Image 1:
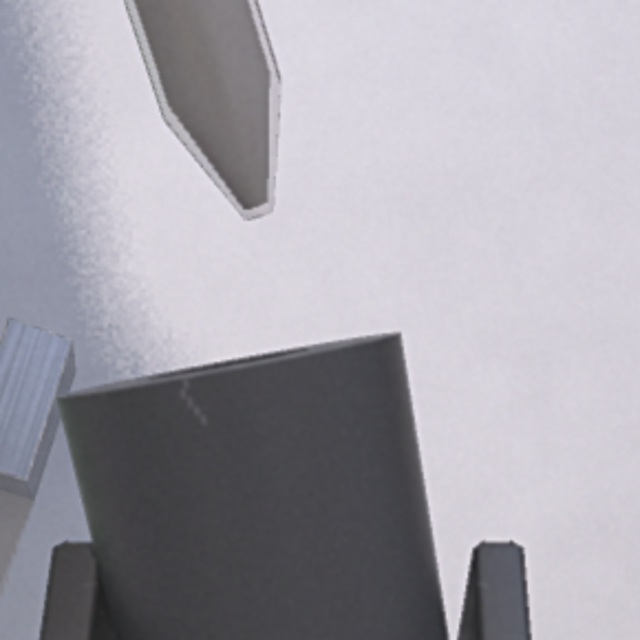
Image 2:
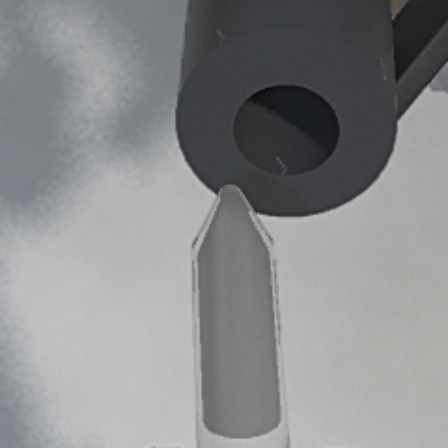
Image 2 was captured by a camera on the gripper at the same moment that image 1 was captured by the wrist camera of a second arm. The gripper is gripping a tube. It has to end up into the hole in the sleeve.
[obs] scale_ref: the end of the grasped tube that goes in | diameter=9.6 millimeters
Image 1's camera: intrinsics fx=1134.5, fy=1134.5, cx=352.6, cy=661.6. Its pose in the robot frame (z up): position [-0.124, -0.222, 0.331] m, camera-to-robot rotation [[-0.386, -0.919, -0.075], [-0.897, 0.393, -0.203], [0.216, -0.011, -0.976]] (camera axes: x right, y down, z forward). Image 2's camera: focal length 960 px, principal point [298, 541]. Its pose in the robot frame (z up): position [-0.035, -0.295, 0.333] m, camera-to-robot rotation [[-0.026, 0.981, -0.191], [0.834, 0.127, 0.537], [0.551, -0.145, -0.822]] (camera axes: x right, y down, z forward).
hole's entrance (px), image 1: [229, 363]
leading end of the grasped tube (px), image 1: [259, 216]
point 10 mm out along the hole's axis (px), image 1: [201, 227]
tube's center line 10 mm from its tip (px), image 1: [216, 81]
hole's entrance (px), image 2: [286, 132]
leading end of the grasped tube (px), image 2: [230, 191]
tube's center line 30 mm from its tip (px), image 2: [242, 417]
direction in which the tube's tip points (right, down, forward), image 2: [-0.07, -0.92, 0.38]
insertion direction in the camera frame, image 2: [0.01, -0.88, 0.48]
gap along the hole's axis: 10.4 mm
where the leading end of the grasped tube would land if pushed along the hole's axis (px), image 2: [234, 131]
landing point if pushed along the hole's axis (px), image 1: [284, 351]
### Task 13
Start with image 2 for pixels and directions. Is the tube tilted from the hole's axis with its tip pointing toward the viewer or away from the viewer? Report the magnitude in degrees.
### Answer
toward, 6 degrees
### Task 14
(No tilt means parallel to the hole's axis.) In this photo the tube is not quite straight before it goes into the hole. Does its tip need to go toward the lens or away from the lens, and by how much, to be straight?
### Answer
Away from the lens, 6°
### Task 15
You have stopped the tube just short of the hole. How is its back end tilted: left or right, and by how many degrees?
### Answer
Right, 5°
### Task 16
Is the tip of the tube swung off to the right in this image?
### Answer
No.
